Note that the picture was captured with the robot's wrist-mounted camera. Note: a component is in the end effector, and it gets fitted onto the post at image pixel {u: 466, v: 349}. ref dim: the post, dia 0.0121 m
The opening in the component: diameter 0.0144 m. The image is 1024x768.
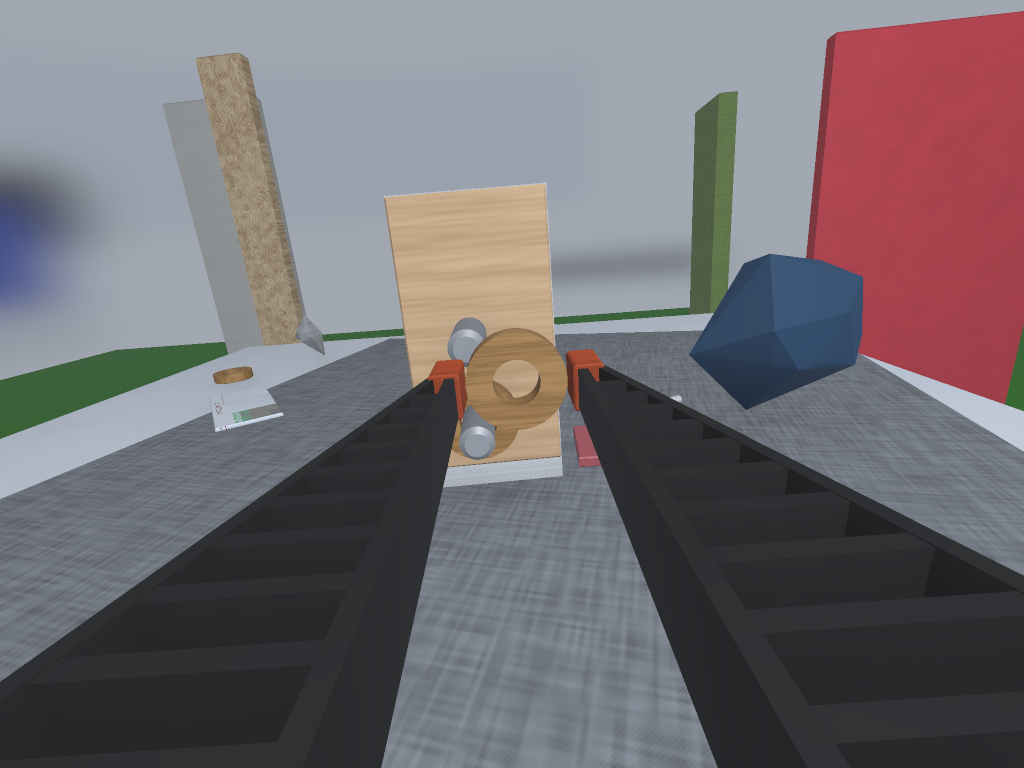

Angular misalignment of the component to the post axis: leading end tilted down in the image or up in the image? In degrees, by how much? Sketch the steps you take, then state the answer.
Leading end at [515, 375]
10 mm back along its center line: [517, 385]
If it were straight, that would be at [517, 385]
The difference has a component of 0.6 px down in the image
At about 3.27 px/mm, that's 0.6 / 3.27 = 0.2 mm
Its rear end leans asin(0.2 / 10) = 1° that way, so its leading end points up in the image
So: Up, 1°
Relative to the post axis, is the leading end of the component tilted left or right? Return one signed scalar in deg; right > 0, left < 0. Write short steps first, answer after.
Leading end at [515, 375]
10 mm back along its center line: [517, 385]
If it were straight, that would be at [517, 385]
The difference has a component of 0.2 px left
At about 3.41 px/mm, that's 0.2 / 3.41 = 0.1 mm
Its rear end leans asin(0.1 / 10) = 1° that way, so its leading end points right
So: 1
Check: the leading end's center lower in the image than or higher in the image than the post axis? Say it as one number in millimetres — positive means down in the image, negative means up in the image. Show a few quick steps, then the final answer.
Leading end at [515, 375], post at [466, 349]
Gap along the axis ≈ 1.9 mm
Pushed straight on, it lands at [515, 374]
Its miss has a component of 25.2 px down in the image
Scale that way ≈ 3.09 px/mm
Offset = 25.2 / 3.09 = 8.2 mm
So: 8.2
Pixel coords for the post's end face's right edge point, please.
[479, 349]
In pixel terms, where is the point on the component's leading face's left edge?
[466, 376]
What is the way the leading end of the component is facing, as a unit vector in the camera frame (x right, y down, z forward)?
[-0.04, -0.31, 0.95]
